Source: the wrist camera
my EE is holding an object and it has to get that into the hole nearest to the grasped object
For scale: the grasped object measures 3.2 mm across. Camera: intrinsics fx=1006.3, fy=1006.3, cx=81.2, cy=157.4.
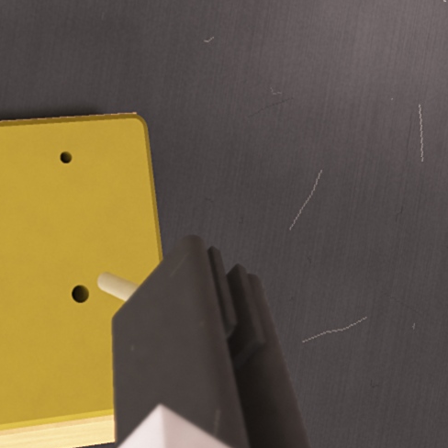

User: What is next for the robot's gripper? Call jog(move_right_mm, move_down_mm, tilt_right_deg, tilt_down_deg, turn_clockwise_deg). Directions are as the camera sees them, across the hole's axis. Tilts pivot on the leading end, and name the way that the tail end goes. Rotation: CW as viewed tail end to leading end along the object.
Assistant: jog(2.6, 1.4, -2, -9, 0)
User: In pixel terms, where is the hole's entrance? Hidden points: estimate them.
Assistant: (80, 293)
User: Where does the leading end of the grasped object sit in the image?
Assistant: (106, 281)
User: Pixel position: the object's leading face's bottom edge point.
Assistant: (105, 290)
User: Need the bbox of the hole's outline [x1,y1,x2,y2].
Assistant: [71, 284, 89, 303]
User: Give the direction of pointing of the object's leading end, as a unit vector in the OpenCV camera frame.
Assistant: [-0.26, -0.01, 0.97]
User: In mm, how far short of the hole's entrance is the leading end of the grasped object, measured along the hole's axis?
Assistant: Unclear from nearly end-on: probably 27 to 48 mm. A look from the side would settle it.
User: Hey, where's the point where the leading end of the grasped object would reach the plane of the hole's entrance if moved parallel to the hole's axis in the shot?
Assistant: (67, 286)
